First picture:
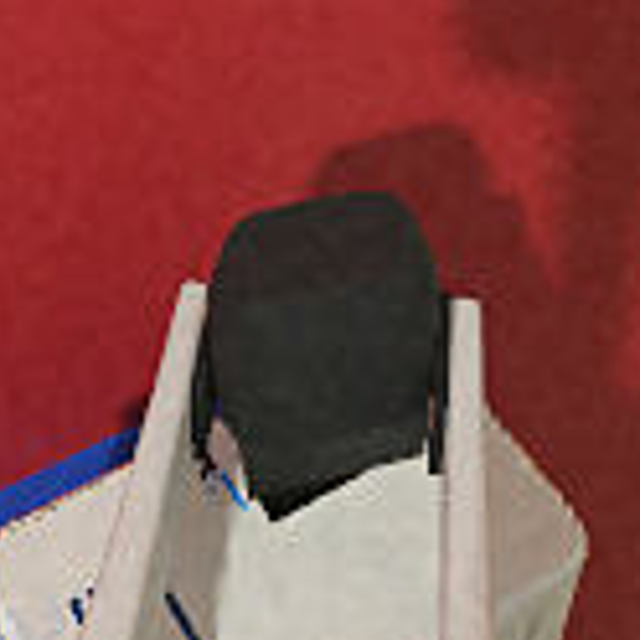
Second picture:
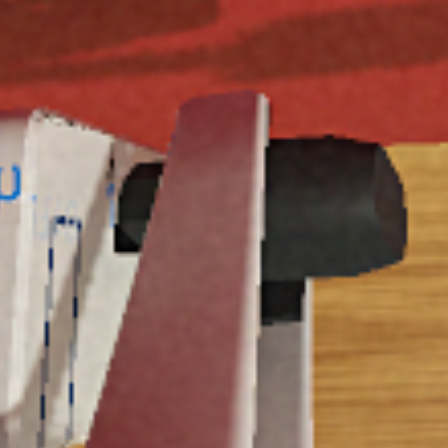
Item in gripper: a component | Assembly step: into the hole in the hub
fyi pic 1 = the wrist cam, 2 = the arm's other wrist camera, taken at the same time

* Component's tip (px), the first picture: [329, 441]
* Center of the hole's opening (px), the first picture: [328, 447]
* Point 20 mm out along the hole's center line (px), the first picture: [343, 321]
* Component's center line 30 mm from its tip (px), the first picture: [322, 256]
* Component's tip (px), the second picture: [148, 217]
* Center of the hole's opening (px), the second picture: [139, 217]
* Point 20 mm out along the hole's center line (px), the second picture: [292, 210]
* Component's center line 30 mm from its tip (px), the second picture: [375, 204]
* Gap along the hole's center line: 1 mm
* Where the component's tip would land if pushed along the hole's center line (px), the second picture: [139, 217]
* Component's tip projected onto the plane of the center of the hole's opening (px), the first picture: [328, 448]

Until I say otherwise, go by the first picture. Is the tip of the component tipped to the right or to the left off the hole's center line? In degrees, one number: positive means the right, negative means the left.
5

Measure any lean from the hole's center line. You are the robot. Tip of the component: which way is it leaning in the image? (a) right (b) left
a

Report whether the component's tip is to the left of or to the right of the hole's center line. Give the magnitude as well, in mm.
0 mm

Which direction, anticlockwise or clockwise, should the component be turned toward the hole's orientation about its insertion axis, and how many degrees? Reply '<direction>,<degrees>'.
anticlockwise,19

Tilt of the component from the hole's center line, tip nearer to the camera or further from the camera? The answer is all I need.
Further
